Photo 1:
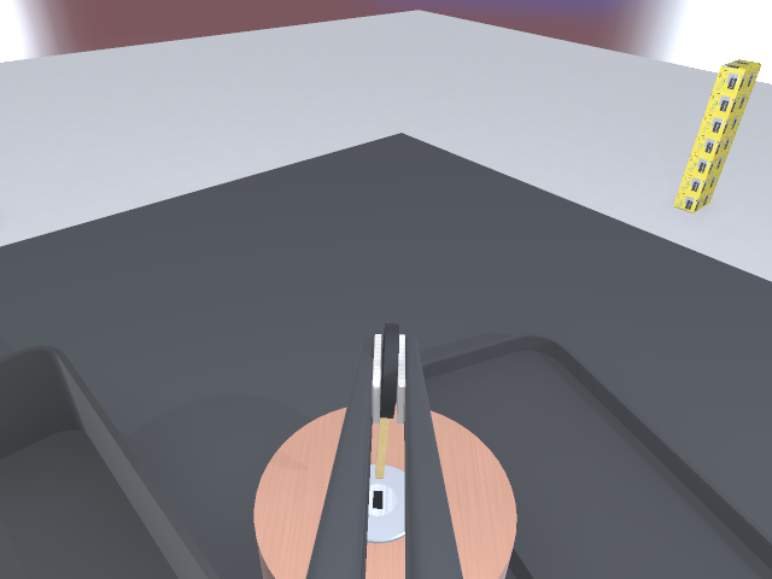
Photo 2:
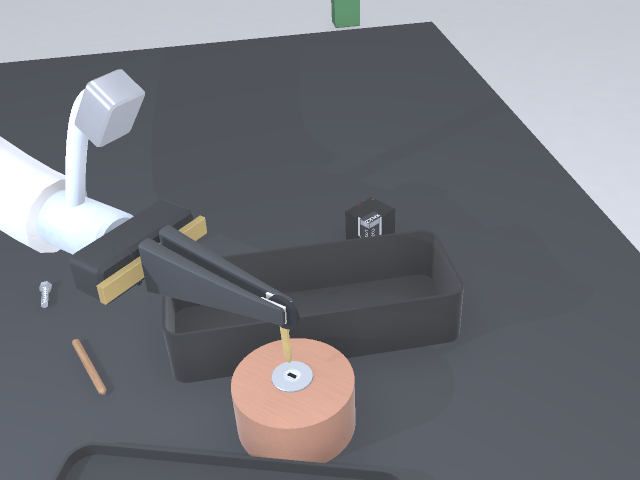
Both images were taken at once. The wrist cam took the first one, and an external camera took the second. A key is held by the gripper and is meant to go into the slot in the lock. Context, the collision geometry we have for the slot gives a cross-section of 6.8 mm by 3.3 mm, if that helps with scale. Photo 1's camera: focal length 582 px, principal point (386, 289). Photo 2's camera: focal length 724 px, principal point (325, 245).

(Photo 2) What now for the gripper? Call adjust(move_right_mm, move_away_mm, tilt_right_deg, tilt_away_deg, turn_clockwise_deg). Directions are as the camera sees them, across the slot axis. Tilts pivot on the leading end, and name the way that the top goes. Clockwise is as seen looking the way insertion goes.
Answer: adjust(0.8, -0.5, 2, 1, 0)
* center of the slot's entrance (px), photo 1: (377, 499)
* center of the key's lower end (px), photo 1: (379, 476)
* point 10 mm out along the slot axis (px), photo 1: (378, 479)
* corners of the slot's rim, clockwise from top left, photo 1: (373, 490), (383, 491), (382, 509), (372, 508)
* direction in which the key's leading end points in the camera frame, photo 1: [-0.07, 0.81, 0.58]
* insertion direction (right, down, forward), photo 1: [-0.03, 0.82, 0.56]
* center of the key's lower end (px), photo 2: (289, 361)
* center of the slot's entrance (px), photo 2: (292, 375)
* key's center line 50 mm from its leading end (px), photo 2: (281, 306)
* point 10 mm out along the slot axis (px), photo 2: (291, 365)
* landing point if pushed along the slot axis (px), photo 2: (290, 375)
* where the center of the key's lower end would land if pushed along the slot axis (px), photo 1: (378, 502)
